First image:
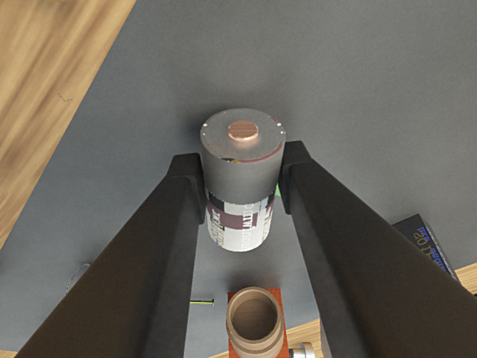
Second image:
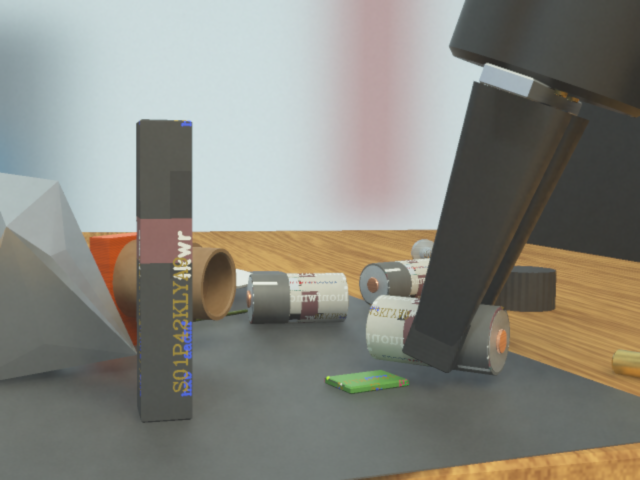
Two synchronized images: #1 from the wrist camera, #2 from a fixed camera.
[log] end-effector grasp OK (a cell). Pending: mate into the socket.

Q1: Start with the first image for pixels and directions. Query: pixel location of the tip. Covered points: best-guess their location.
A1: [238, 224]
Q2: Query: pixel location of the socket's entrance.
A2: [253, 313]
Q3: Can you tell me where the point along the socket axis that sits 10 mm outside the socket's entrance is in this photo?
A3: [251, 307]
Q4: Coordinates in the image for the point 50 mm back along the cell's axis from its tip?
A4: [243, 132]
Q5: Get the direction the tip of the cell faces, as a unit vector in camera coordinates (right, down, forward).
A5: [-0.03, 0.67, 0.74]
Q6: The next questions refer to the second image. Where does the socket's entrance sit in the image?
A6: [219, 284]
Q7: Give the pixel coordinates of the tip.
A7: [379, 327]
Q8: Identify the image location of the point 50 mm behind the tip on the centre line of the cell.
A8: [499, 341]
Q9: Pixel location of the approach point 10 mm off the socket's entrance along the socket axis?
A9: [239, 285]
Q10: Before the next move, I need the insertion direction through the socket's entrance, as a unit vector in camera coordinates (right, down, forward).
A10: [-0.92, -0.04, 0.39]
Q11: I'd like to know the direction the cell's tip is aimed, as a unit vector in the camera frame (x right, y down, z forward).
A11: [-0.87, -0.05, 0.50]
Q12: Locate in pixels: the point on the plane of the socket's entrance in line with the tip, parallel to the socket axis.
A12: [220, 313]
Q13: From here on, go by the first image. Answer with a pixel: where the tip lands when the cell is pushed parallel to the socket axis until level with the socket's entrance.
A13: [250, 291]
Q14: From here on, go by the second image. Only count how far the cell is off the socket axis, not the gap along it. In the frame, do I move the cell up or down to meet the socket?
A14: up
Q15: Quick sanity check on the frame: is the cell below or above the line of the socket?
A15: Below
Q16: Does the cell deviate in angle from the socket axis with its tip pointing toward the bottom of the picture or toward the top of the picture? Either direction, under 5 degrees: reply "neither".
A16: neither
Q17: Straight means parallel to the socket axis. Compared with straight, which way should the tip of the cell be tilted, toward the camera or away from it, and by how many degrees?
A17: Toward the camera, 7°
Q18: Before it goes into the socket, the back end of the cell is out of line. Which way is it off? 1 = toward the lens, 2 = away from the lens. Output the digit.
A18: 1
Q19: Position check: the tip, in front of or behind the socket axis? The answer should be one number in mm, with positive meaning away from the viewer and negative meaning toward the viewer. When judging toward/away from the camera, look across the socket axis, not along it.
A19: 2.7
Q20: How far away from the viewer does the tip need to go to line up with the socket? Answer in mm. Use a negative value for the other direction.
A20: -2.7
